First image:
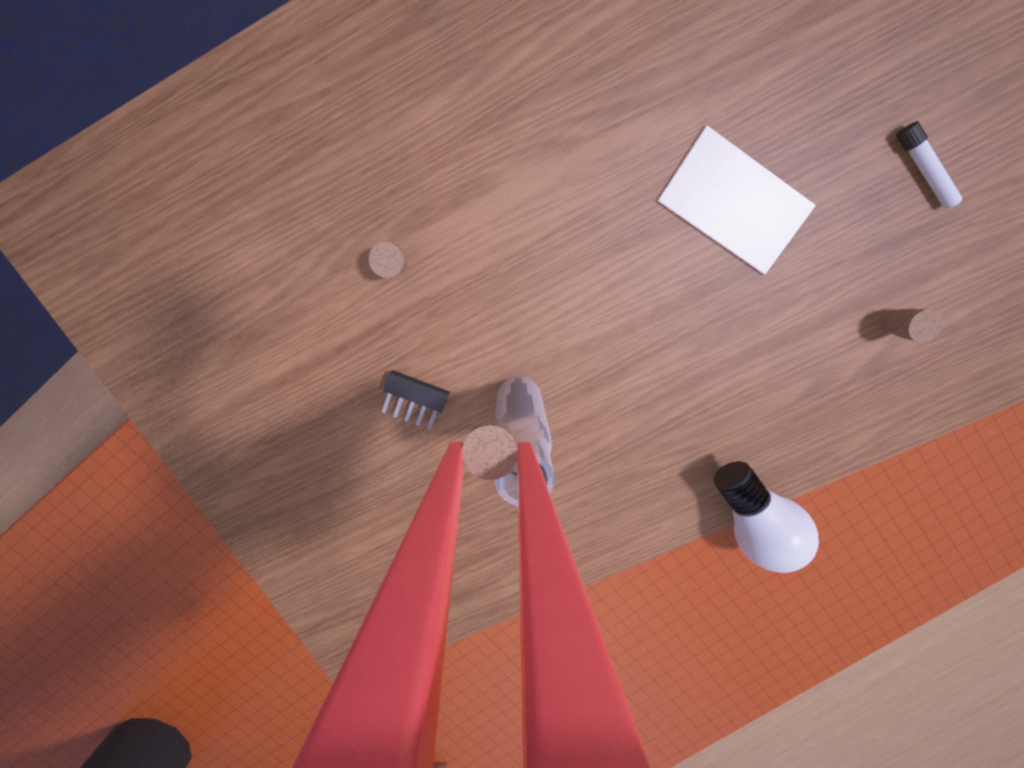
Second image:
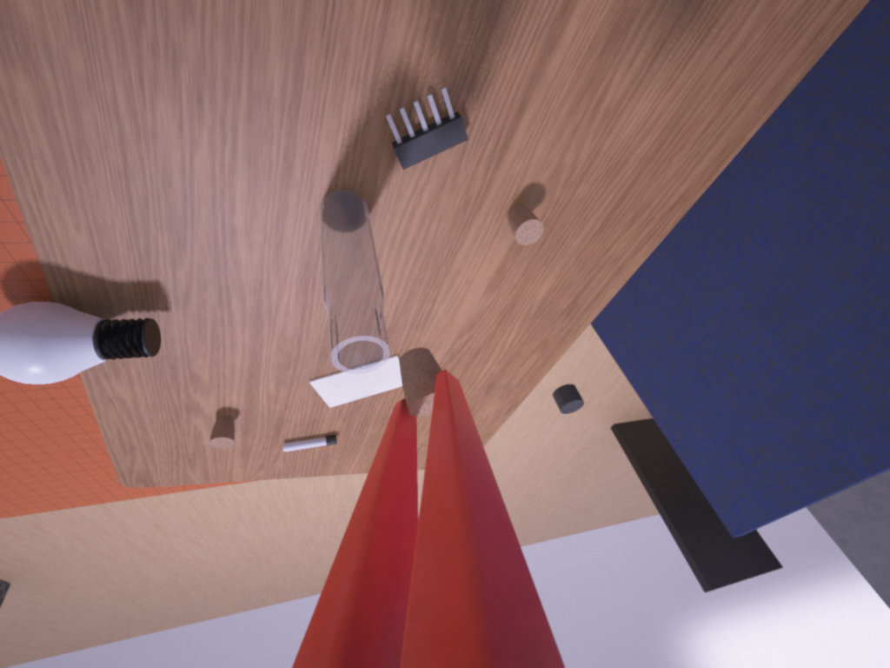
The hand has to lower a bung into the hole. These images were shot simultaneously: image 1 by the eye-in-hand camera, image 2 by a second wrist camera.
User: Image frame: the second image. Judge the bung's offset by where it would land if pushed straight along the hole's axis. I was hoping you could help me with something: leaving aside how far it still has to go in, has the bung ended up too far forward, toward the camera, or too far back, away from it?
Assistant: back
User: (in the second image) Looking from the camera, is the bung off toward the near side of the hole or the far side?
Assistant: Far side
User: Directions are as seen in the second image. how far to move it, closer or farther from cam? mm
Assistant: closer, 6.5 mm
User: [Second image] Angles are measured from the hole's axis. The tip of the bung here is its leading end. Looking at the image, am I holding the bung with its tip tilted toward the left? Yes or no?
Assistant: Yes
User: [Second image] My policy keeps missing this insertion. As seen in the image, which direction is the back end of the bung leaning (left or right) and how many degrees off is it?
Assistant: Right, 6 degrees
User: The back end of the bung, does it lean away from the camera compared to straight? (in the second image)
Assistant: Yes
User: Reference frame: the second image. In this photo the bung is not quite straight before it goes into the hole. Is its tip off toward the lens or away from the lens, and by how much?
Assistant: Toward the lens, 6°
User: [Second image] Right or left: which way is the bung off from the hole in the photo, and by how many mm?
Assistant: Right, 23.0 mm
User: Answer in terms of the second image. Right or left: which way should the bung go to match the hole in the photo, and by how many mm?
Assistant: Left, 23.0 mm
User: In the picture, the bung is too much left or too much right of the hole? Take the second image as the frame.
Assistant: Too much right
